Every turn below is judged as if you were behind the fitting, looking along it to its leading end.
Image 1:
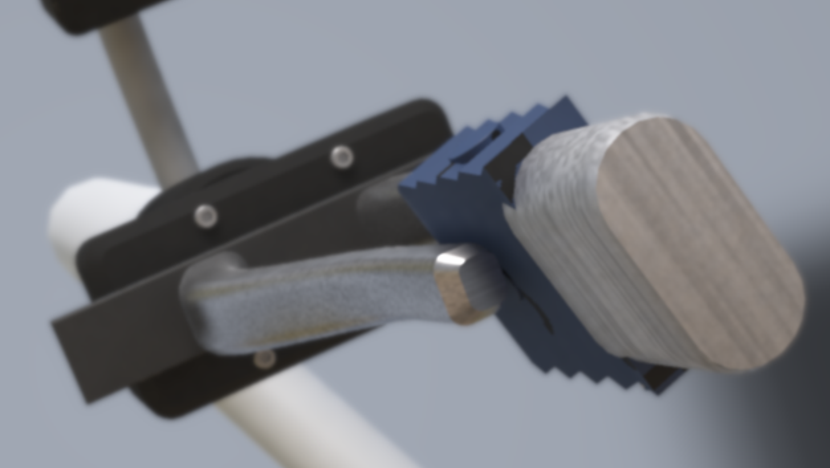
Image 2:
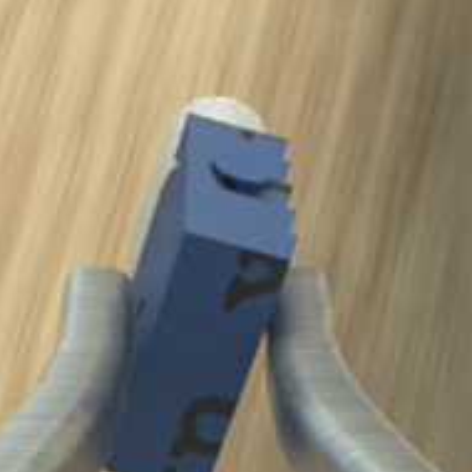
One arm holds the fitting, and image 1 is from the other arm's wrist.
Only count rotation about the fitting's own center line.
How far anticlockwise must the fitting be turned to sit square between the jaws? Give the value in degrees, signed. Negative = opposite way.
17
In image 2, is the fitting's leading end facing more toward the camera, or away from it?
Away
